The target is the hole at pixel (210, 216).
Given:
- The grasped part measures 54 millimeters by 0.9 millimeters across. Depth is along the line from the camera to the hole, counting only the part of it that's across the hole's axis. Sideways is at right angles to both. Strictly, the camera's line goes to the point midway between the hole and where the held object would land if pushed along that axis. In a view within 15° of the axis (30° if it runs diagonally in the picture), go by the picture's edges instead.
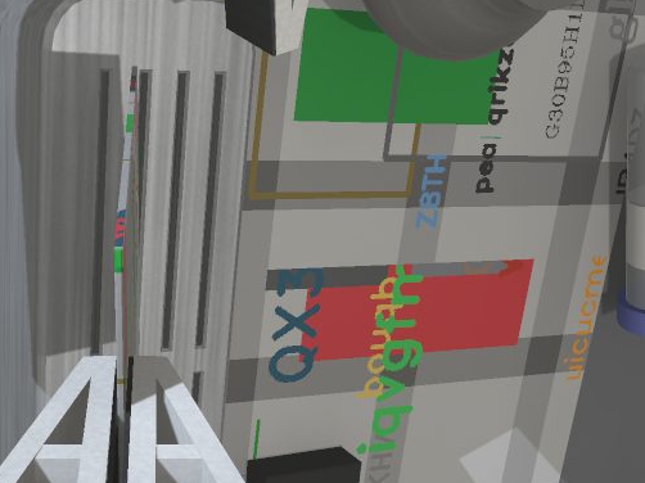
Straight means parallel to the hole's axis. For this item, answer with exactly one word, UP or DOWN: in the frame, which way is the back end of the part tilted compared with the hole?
DOWN
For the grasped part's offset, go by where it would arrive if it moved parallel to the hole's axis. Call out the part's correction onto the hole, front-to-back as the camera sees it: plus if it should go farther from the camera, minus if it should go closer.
+16.7 mm
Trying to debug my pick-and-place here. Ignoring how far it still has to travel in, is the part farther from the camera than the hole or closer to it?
Closer
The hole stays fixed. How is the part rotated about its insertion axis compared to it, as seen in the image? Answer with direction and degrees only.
counterclockwise 5 degrees
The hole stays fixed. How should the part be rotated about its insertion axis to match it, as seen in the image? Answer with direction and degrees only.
clockwise 5 degrees
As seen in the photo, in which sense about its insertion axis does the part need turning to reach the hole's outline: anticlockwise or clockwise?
clockwise
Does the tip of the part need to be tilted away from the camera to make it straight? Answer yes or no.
no
